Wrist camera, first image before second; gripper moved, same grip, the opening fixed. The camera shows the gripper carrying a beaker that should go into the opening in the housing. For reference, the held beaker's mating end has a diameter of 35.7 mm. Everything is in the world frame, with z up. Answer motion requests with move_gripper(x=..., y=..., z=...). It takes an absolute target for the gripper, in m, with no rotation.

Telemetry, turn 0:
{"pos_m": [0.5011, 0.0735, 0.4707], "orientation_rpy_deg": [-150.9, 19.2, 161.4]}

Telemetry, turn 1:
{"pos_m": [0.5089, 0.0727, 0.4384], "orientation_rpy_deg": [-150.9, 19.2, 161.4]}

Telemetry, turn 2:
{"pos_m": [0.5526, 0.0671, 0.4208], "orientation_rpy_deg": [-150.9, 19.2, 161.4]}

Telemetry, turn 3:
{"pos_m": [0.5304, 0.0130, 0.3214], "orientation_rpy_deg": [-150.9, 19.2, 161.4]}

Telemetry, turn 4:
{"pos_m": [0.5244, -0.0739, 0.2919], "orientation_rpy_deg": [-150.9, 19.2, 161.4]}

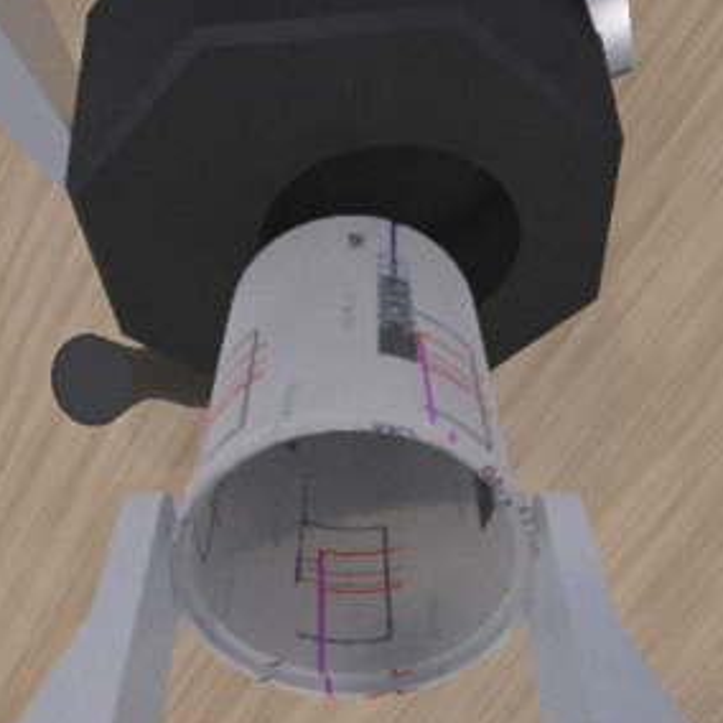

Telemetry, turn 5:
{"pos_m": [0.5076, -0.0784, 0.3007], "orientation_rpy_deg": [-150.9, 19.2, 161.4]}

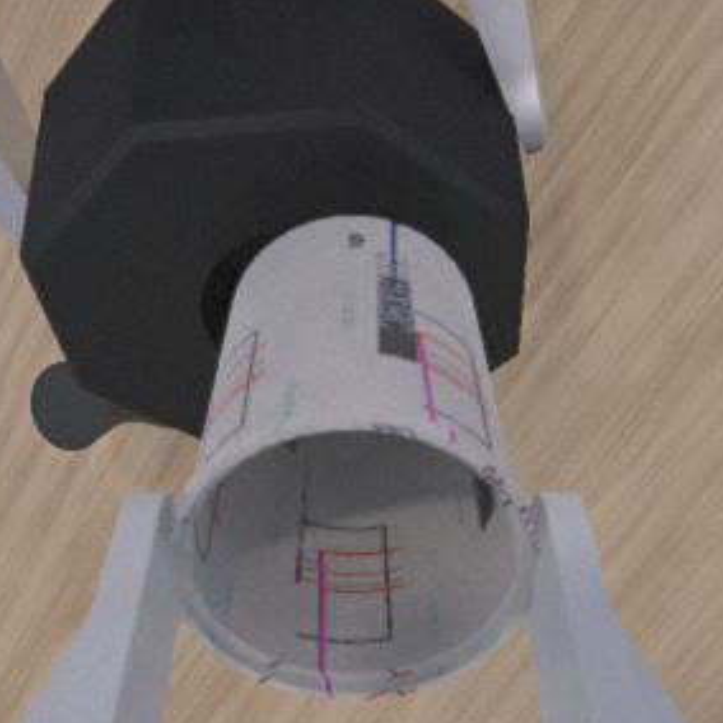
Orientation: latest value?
[-150.9, 19.2, 161.4]
